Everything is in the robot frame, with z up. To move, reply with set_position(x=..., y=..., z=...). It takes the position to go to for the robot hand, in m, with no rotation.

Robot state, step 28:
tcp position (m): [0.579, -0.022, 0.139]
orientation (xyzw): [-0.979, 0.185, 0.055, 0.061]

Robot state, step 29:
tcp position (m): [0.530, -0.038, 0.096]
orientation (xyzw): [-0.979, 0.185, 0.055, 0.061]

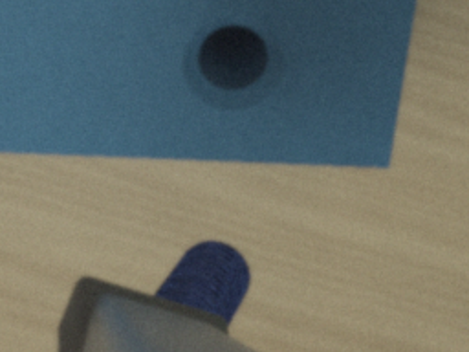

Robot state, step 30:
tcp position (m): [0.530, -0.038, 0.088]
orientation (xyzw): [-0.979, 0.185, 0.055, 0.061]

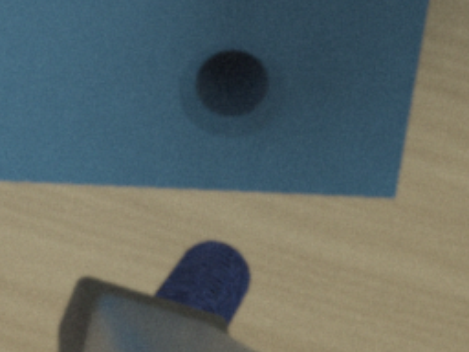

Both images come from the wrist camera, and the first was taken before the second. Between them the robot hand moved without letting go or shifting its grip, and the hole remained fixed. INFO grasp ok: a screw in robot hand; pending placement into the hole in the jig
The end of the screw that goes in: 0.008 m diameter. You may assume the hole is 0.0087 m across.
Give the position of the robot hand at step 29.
[0.530, -0.038, 0.096]
